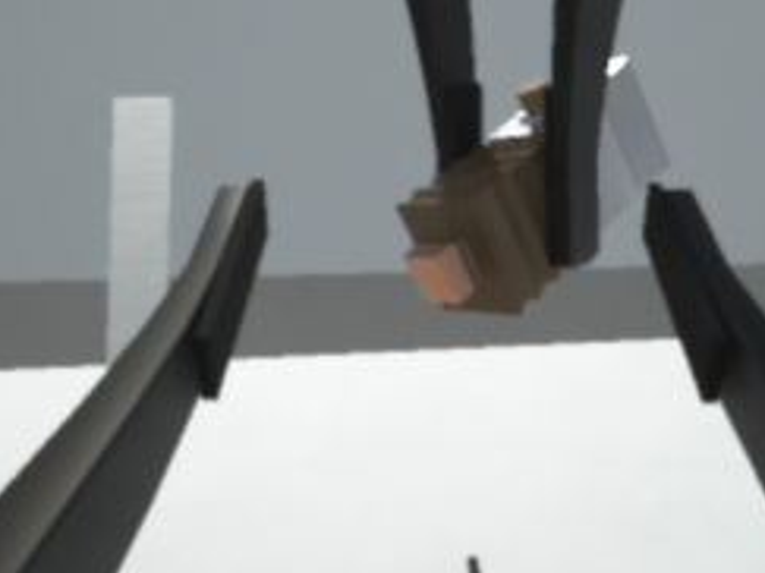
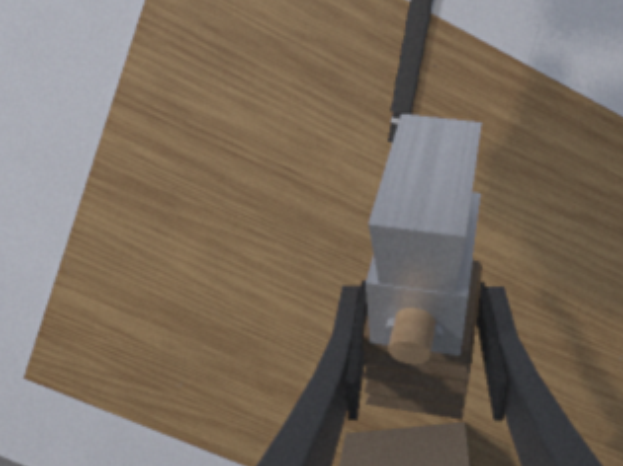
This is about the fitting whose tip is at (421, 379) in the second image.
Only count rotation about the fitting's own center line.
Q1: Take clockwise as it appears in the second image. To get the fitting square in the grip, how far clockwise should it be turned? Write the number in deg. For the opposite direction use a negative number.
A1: -9

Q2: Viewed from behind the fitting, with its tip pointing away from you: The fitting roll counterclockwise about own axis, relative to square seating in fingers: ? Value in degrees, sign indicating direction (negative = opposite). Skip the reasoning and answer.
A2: -9

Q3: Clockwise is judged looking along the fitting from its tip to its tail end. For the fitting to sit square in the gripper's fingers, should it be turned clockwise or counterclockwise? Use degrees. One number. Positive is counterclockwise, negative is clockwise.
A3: -9

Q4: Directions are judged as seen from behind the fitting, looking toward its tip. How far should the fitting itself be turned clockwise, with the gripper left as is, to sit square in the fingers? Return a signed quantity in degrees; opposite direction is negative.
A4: -9
